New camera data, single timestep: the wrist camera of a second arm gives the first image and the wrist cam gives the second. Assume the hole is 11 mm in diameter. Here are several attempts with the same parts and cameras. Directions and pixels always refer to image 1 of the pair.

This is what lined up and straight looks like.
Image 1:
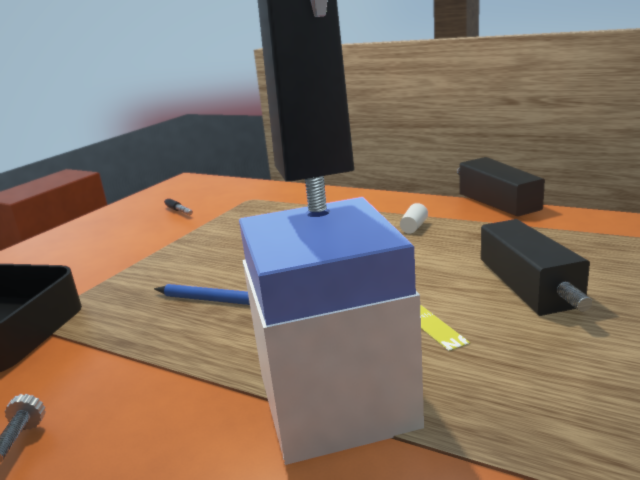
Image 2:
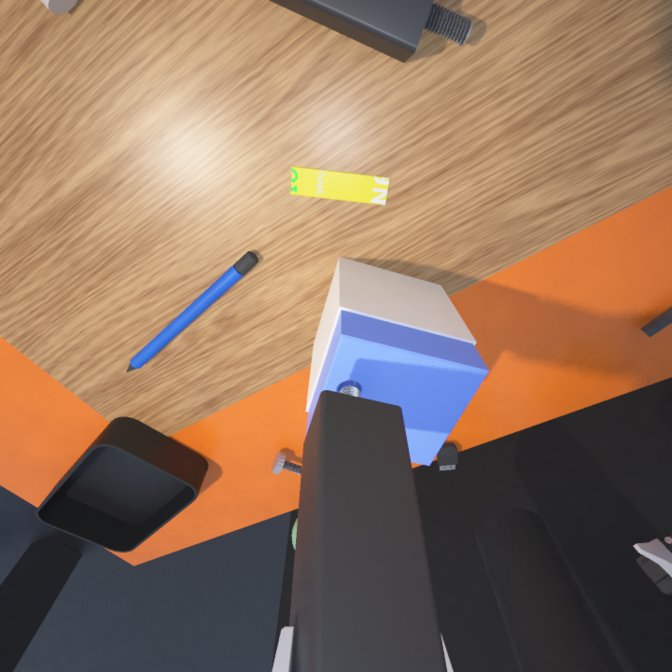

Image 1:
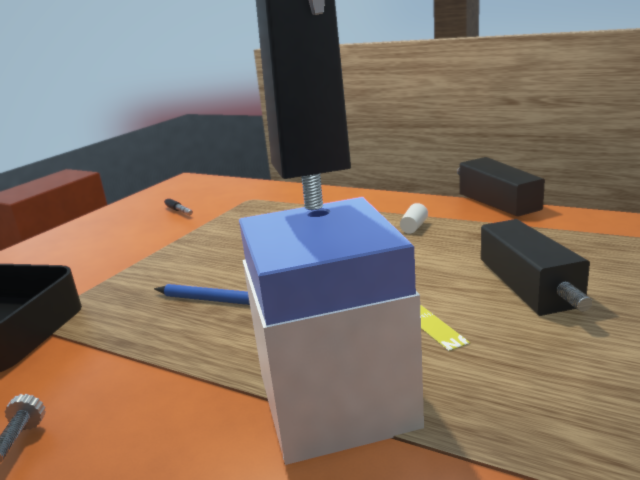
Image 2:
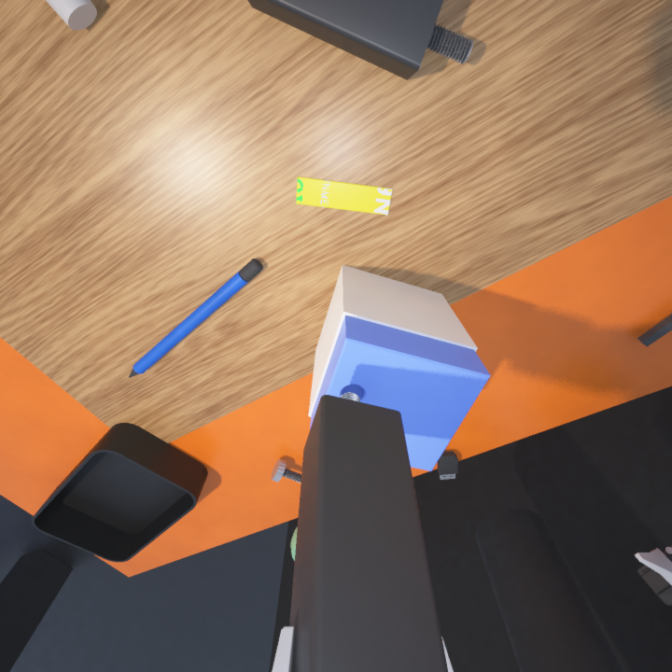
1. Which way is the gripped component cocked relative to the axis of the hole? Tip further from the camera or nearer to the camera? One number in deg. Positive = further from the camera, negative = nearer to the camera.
-0.2

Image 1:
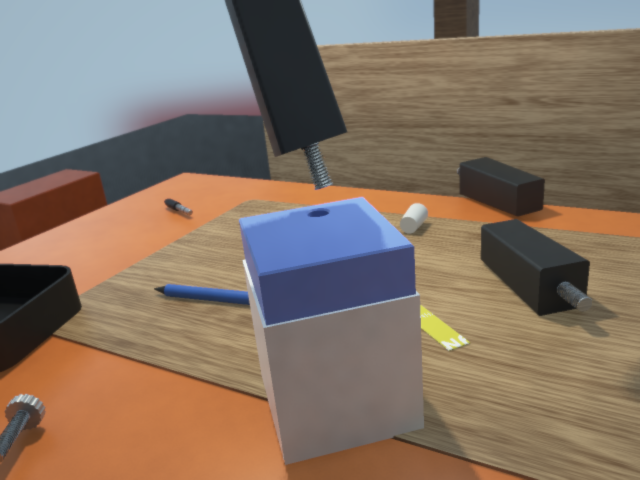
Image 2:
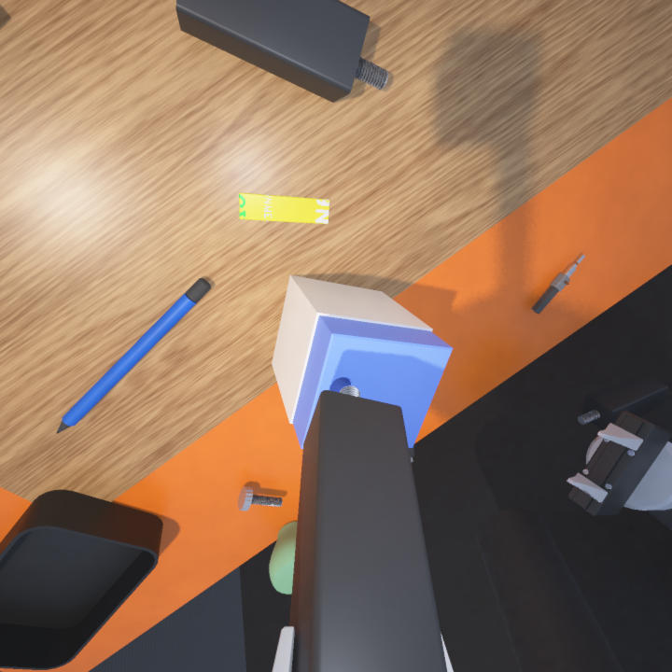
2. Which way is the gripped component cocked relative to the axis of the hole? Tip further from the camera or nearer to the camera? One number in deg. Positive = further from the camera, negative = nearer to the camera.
-13.4

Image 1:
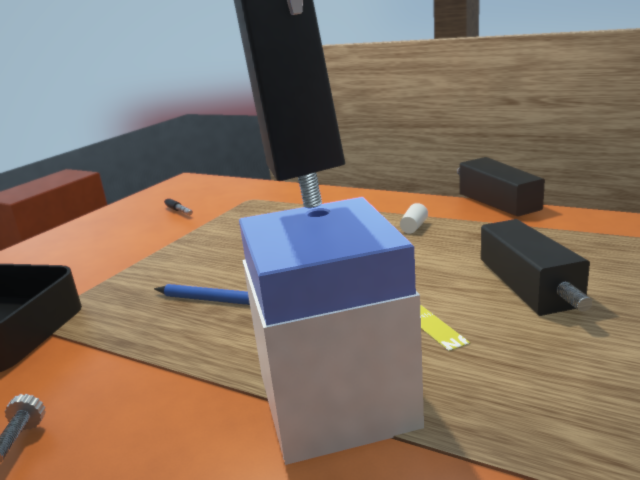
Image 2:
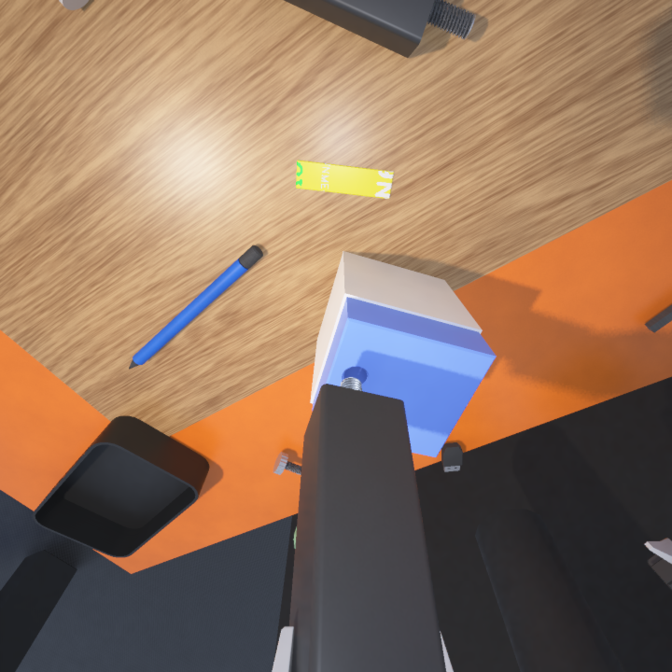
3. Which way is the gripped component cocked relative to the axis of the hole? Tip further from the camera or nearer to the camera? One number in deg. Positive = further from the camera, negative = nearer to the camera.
2.1

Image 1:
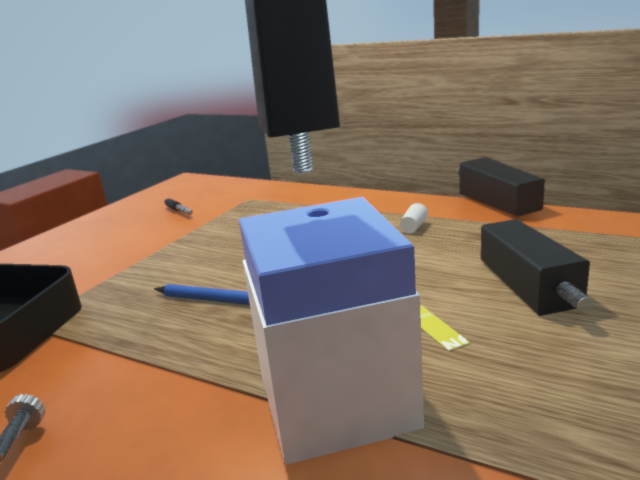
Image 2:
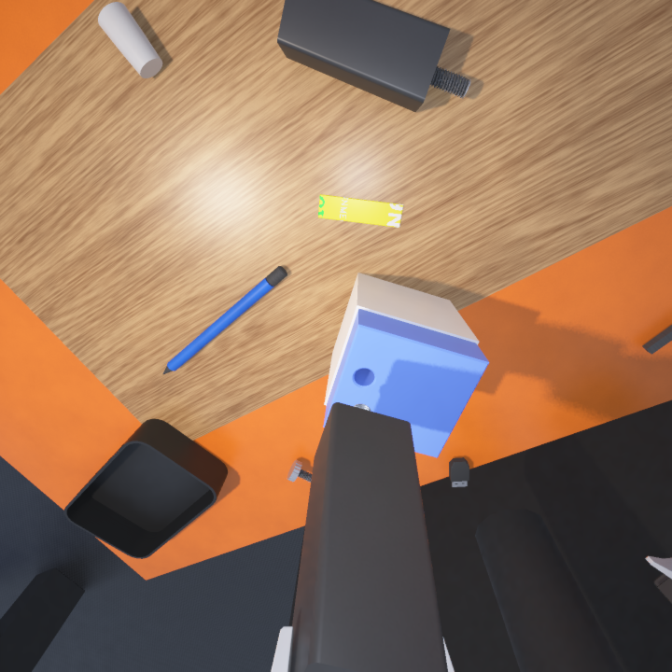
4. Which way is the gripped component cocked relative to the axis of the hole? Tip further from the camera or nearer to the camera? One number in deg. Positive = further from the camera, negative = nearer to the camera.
0.0
